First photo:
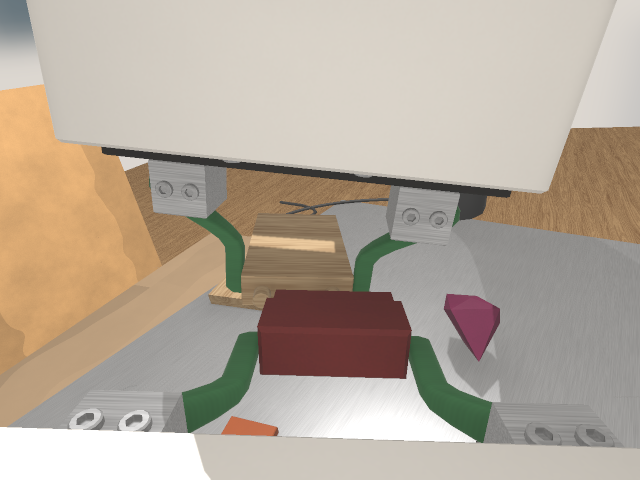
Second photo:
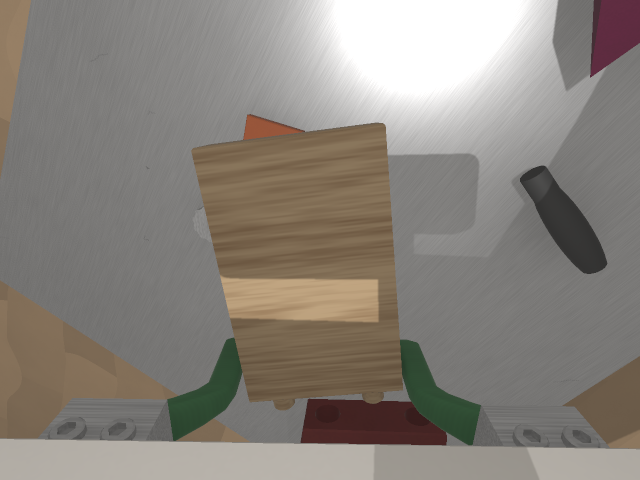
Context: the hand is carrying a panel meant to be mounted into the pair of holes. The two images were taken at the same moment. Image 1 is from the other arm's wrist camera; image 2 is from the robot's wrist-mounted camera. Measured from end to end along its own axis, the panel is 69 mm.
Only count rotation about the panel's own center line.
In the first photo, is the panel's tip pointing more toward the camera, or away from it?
Toward

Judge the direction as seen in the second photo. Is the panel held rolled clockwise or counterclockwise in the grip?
Clockwise

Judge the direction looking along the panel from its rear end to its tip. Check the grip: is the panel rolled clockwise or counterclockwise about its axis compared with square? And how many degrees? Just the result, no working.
Clockwise, 2°
